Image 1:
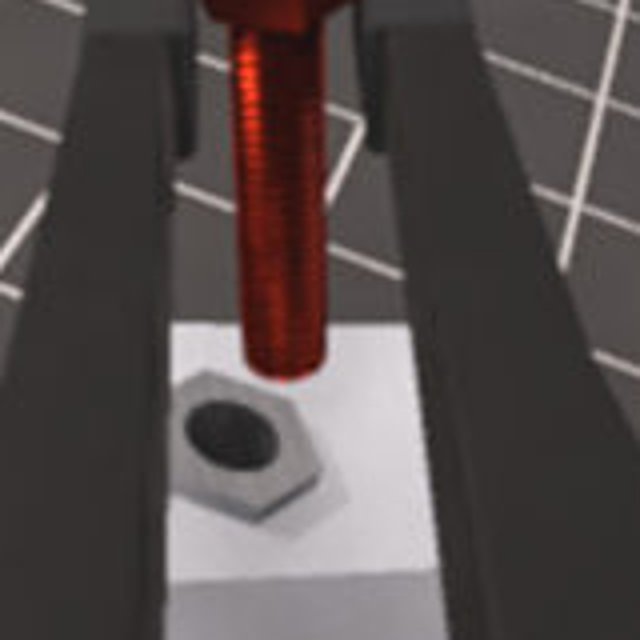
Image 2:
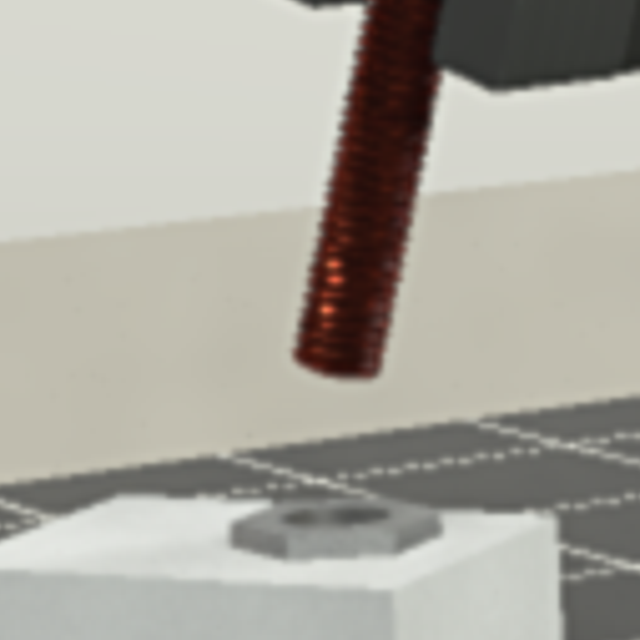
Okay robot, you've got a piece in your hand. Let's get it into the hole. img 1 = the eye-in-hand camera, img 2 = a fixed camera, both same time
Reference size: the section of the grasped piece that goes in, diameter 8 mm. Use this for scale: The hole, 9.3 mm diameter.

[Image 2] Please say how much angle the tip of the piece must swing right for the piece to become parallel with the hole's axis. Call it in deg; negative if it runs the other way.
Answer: 13
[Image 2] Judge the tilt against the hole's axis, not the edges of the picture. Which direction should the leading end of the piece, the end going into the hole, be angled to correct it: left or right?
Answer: right
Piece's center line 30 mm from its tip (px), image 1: [277, 74]
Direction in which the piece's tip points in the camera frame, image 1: [0.04, 0.86, 0.51]
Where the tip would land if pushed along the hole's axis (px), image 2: [342, 510]
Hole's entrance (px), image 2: [335, 516]
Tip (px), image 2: [336, 365]
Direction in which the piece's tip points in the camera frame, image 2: [-0.24, 0.92, 0.31]
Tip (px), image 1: [284, 354]
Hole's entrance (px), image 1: [232, 435]
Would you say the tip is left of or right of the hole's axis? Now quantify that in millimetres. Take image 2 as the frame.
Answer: Right, 0.6 mm
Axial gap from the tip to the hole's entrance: 12.5 mm
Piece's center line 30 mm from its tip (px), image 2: [405, 32]
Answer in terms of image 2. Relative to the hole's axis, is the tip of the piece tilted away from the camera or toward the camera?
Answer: Away
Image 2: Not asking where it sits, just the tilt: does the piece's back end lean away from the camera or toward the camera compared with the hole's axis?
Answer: Toward
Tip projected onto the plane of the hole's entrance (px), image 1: [247, 456]
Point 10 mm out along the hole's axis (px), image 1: [260, 354]
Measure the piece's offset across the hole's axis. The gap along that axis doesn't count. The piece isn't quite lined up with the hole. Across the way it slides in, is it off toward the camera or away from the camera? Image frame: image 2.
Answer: away
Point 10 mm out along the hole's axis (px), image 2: [330, 400]
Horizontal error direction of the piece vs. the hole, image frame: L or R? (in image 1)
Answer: R
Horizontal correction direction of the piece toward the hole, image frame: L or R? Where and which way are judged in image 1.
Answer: L
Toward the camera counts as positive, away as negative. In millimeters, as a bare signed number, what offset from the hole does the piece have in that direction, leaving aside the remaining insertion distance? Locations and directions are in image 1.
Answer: 2.0
